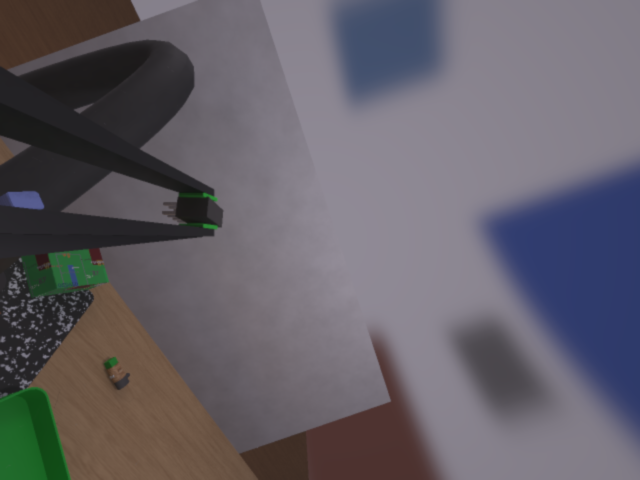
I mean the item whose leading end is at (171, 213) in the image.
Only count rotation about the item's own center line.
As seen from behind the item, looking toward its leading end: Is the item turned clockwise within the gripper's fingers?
yes

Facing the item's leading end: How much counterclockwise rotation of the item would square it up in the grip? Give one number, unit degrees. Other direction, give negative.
-13
